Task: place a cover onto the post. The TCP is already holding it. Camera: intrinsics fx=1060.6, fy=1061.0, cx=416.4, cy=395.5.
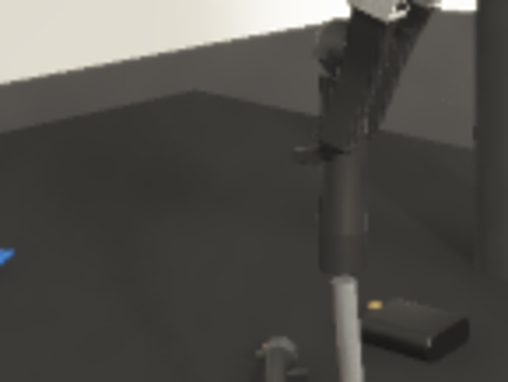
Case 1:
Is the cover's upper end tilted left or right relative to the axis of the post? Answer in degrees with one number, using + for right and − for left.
5
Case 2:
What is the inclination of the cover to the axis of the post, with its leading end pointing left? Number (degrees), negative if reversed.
5
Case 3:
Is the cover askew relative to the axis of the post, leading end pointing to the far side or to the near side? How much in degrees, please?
near side, 3 degrees
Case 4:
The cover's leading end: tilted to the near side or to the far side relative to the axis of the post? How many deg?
near side, 3 degrees
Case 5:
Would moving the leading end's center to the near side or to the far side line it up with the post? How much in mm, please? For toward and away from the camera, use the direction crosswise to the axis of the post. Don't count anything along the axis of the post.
Can't tell exactly from this view: somewhere between 10.0 mm to the near side and 1.0 mm to the far side. I'd look again from closer, or from another side.
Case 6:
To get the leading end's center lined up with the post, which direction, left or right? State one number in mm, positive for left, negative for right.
-0.3
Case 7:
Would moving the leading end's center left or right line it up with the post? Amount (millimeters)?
right, 0.3 mm
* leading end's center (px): (341, 268)
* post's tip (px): (343, 280)
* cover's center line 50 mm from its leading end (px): (345, 82)
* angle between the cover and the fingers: 20 degrees
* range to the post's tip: 29.6 cm
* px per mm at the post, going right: 3.6
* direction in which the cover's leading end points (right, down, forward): [-0.05, 0.91, 0.42]
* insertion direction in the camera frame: [0.04, 0.88, 0.47]
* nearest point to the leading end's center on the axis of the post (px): (342, 270)
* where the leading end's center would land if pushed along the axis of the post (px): (342, 277)
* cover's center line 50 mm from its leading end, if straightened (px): (327, 84)
